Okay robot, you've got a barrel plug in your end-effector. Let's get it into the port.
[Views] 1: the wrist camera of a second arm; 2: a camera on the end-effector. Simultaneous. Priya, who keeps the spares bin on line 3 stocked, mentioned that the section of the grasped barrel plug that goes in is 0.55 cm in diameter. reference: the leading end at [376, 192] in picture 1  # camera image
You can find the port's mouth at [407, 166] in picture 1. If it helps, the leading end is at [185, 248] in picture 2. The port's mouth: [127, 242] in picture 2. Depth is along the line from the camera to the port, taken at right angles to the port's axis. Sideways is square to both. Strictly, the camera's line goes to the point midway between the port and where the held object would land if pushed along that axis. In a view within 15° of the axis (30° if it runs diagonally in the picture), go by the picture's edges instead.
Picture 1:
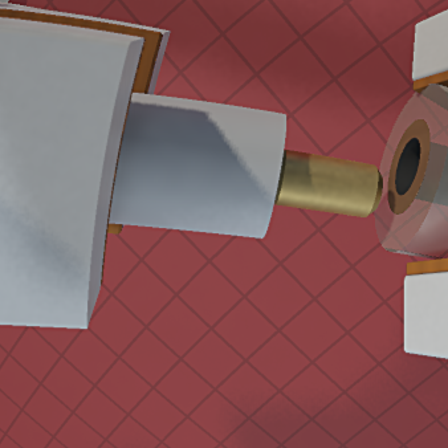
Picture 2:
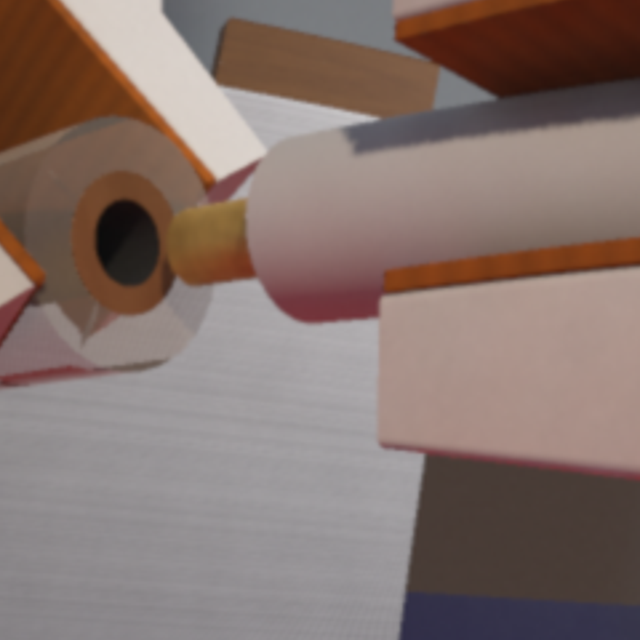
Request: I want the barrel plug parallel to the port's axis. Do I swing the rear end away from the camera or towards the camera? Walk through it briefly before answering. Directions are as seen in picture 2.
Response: If it were straight, the barrel plug would be seen about 45° from end-on
It's seen about 47° from end-on
Its rear end leans 47 - 45 = 2° away from the camera, so its leading end points towards the camera
Final answer: towards
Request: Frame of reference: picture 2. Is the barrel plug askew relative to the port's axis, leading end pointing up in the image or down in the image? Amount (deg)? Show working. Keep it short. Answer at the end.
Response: Leading end at [185, 248]
30 mm back along its center line: [576, 196]
If it were straight, that would be at [567, 182]
The difference has a component of 15.4 px down in the image
At about 17.64 px/mm, that's 15.4 / 17.64 = 0.9 mm
Its rear end leans asin(0.9 / 30) = 2° that way, so its leading end points up in the image
Final answer: 2 deg up
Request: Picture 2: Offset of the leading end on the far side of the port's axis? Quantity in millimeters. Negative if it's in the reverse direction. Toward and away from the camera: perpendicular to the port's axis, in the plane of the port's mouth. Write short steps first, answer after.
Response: Picture 2: leading end at [185, 248], port at [127, 242]
Picture 1: leading end at [376, 192], port at [407, 166]
Let g be the gap along the axis, d the offset away from picture 2's camera, and s the offset downward in picture 2
s ≈ 1.3 mm
In picture 2 it looks 3.9 mm out along the axis: 0.67 g + 0.74 d - 0.01 s = 3.9
In picture 1 it looks 2.4 mm out along the axis: 0.94 g - 0.06 d + 0.35 s = 2.4
Solving: g = 2.3 mm, d = 3.2 mm
Final answer: +3.2
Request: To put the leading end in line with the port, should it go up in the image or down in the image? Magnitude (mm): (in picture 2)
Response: 1.3 mm up
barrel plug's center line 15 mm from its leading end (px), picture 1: [231, 170]
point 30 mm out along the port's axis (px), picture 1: [112, 109]
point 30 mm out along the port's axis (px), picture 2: [499, 168]
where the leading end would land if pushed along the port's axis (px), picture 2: [163, 253]
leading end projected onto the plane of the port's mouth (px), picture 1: [396, 196]
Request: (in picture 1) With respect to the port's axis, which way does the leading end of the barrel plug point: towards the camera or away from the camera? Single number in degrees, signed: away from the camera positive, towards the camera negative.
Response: -1
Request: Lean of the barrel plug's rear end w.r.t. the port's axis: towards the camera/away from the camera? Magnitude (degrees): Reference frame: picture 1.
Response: 1 deg away
